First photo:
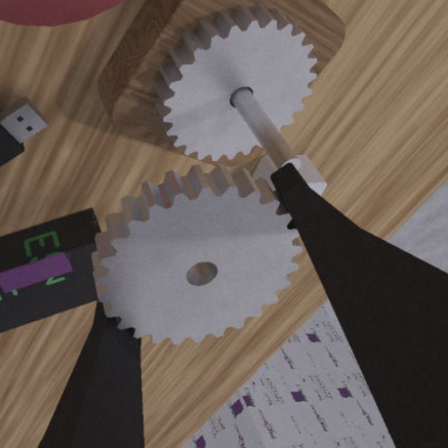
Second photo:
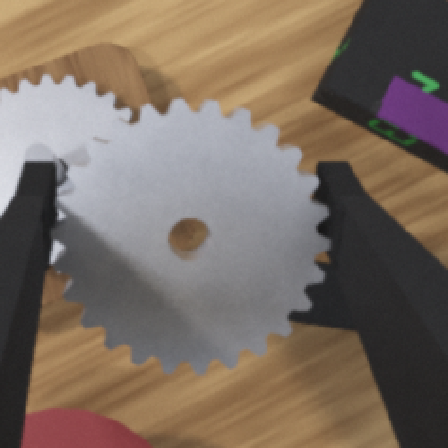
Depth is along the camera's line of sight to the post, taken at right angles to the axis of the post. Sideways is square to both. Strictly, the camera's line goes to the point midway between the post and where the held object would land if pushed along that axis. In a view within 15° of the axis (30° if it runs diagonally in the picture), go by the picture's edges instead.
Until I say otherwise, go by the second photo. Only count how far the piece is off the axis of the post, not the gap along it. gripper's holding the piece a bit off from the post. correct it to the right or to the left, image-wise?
to the left
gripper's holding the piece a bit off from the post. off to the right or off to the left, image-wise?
to the right
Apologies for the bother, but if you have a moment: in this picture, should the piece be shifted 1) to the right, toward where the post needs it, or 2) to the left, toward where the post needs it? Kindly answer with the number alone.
2
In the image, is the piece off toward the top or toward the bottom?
Bottom
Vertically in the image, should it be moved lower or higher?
Higher
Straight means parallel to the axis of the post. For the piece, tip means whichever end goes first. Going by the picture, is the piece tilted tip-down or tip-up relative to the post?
tip-up
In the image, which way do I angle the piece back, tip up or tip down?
Tip down
